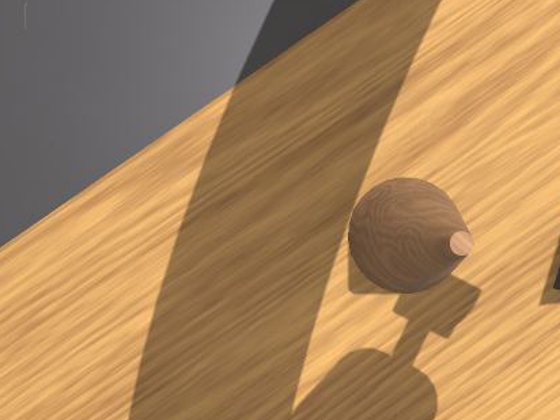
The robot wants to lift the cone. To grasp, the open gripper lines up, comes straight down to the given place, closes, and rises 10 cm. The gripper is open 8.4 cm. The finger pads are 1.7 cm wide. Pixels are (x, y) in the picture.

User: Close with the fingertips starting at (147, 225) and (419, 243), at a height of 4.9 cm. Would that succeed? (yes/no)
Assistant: no
